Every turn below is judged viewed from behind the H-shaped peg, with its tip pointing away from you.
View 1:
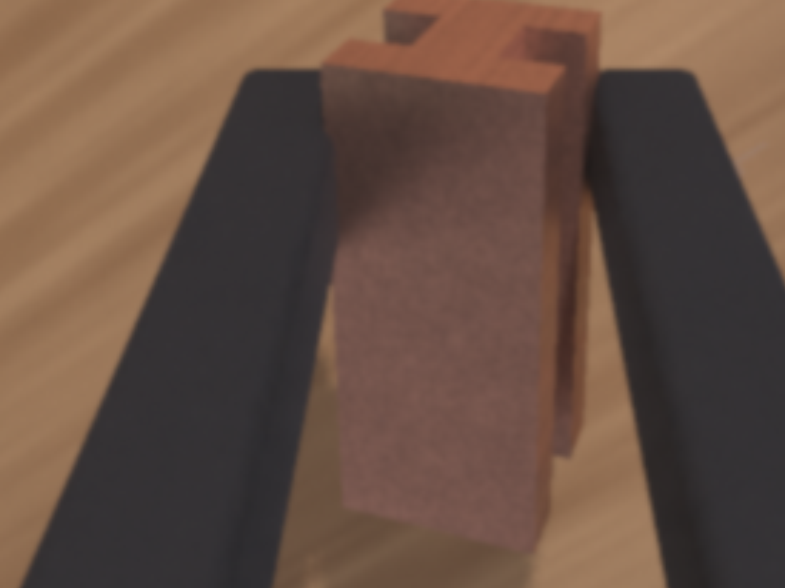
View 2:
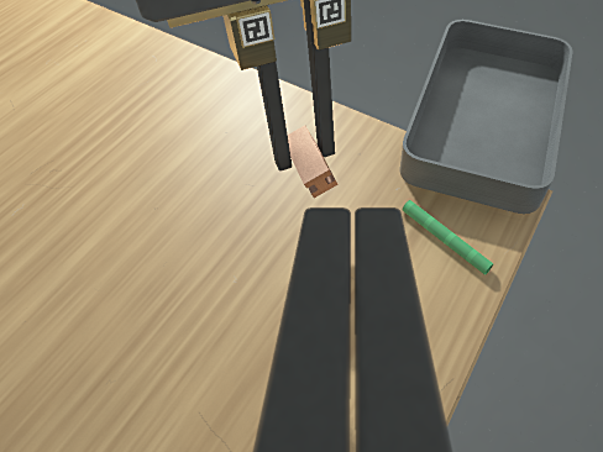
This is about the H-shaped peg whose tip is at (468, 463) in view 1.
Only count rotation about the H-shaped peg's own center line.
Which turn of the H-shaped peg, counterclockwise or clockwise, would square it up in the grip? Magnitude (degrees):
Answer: 19° counterclockwise
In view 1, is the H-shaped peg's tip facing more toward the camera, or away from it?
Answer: Away
